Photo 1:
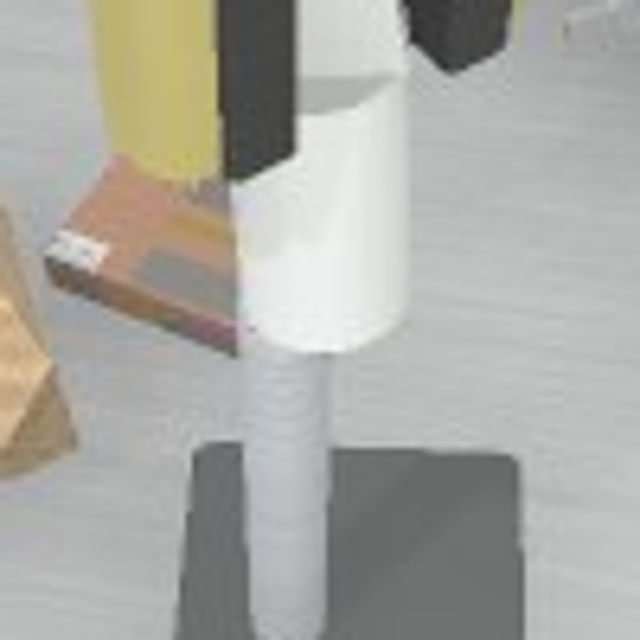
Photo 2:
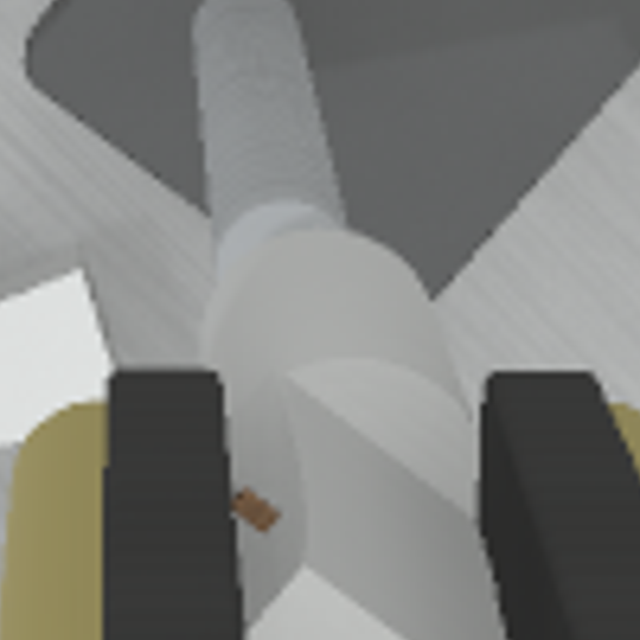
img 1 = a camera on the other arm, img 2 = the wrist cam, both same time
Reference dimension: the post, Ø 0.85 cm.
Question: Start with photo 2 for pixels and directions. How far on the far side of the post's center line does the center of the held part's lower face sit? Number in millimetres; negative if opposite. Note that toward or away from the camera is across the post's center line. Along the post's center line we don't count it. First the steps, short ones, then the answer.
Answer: Photo 2: leading end at (319, 342), post at (285, 267)
Photo 1: leading end at (325, 294), post at (284, 303)
Let g be the gap along the axis, d the offset away from photo 2's camera, and s the offset to the right in photo 2
s ≈ 1.2 mm
In photo 2 it looks 4.7 mm out along the axis: 0.37 g + 0.93 d - 0.01 s = 4.7
In photo 1 it looks 0.6 mm out along the axis: 0.68 g - 0.52 d + 0.52 s = 0.6
Solving: g = 2.9 mm, d = 3.9 mm
Answer: +3.9
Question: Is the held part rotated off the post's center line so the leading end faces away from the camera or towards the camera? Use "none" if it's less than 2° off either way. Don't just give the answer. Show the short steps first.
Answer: Leading end at (319, 342)
30 mm back along its center line: (361, 541)
If it were straight, that would be at (366, 588)
The difference has a component of 46.6 px towards the camera
At about 18.93 px/mm, that's 46.6 / 18.93 = 2.5 mm
Its rear end leans asin(2.5 / 30) = 5° that way, so its leading end points away from the camera
Answer: away
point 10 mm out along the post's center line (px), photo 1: (283, 218)
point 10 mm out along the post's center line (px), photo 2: (296, 332)
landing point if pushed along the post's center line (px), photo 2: (315, 322)
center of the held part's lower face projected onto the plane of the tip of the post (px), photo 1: (325, 319)
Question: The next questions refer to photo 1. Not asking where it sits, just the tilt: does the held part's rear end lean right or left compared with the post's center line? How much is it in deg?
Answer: left, 3°
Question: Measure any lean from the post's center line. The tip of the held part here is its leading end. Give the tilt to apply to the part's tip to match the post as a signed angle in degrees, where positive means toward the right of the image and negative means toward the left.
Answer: -3°
